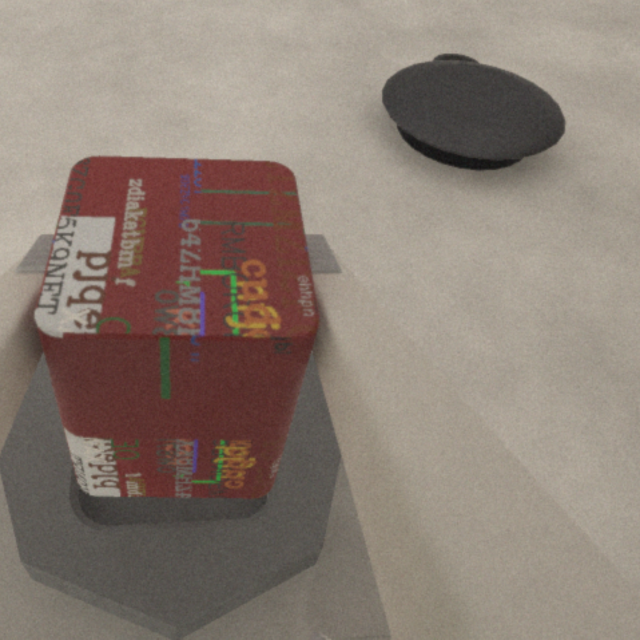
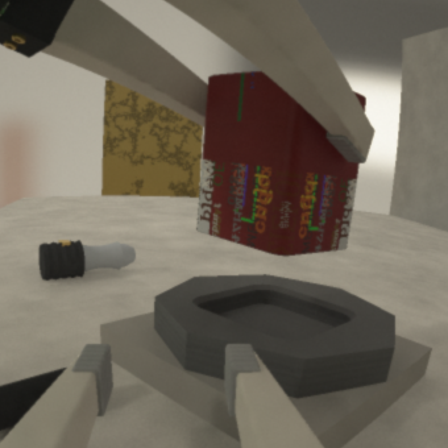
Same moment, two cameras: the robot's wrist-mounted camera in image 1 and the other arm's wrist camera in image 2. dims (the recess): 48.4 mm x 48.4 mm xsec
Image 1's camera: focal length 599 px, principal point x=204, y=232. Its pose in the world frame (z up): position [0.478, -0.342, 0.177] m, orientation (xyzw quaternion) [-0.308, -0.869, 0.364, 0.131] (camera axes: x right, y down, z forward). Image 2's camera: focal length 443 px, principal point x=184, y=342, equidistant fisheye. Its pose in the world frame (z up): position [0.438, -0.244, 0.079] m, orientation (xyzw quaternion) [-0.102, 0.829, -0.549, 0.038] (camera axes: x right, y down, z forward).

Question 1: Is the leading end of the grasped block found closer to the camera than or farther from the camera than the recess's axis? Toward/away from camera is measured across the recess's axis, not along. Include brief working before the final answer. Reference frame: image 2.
Image 2: bottom at x=272, y=238, recess at x=276, y=307
Image 1: bottom at x=178, y=406, recess at x=173, y=426
Let g be the gap along the axis, d the offset away from image 2's camera, and s the offset to the right in image 2
s ≈ -4.2 mm
In image 2 it looks 23.7 mm out along the axis: 0.95 g + 0.3 d = 23.7
In image 1 it looks 4.1 mm out along the axis: 0.47 g + 0.74 d + 0.48 s = 4.1
Solving: g = 27.9 mm, d = -9.5 mm
Final answer: Closer
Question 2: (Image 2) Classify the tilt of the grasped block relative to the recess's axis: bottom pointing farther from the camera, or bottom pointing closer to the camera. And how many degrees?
1° farther
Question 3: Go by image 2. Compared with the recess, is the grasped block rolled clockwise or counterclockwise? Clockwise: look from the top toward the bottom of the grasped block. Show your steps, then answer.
Across its bottom, its midline runs from x=233, y=227 to x=318, y=252
Matched to the recess, that would run from x=231, y=227 to x=320, y=252
So it's rolled about 3° clockwise
Final answer: Clockwise
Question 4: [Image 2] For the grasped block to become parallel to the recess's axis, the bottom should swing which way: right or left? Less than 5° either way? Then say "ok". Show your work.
Bottom at x=272, y=238
50 mm back along its center line: x=287, y=97
If it were straight, that would be at x=283, y=97
The difference has a component of 4.1 px right
At about 2.98 px/mm, that's 4.1 / 2.98 = 1.4 mm
Its top leans asin(1.4 / 50) = 2° that way, so its bottom points left
Final answer: ok
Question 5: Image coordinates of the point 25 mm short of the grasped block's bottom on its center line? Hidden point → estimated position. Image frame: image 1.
x=179, y=341
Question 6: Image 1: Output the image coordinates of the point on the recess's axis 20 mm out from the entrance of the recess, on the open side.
x=170, y=386
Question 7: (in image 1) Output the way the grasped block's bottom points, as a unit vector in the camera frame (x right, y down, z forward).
[-0.04, 0.71, 0.70]
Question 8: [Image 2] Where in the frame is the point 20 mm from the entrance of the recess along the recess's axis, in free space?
x=282, y=256
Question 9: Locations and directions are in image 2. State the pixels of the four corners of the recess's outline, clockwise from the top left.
x=188, y=300, x=266, y=283, x=359, y=314, x=291, y=341
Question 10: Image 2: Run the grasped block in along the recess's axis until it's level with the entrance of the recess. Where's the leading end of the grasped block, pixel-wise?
x=264, y=313
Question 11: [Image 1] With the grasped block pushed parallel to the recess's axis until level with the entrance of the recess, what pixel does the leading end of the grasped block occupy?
x=181, y=461
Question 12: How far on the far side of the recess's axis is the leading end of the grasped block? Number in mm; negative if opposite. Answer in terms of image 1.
-10.0
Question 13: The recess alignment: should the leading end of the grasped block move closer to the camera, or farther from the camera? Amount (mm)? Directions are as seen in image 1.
10.0 mm farther
